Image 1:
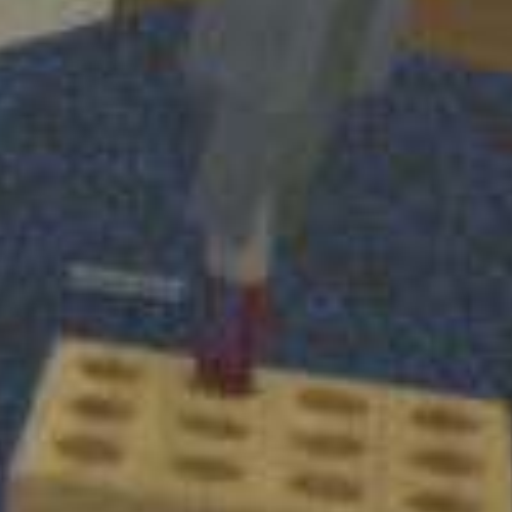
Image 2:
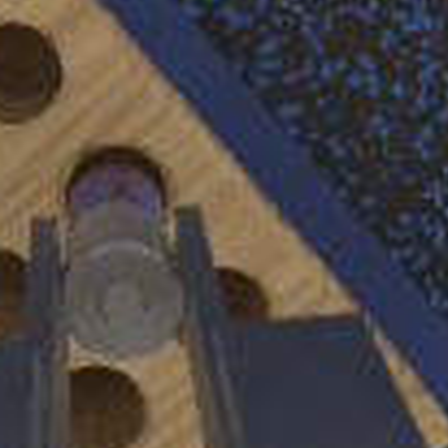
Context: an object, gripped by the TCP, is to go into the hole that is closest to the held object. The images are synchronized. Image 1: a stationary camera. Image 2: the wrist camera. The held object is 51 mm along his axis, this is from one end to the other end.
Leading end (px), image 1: (223, 376)
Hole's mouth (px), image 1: (220, 384)
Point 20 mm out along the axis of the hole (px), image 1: (230, 307)
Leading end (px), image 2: (114, 207)
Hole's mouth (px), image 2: (116, 198)
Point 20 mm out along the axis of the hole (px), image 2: (119, 229)
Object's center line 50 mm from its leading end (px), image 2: (123, 303)
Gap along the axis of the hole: 2 mm
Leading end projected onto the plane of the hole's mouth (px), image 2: (114, 204)
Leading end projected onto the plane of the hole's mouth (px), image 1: (222, 385)
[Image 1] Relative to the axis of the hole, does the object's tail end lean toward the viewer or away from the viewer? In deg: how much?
Away, 1°
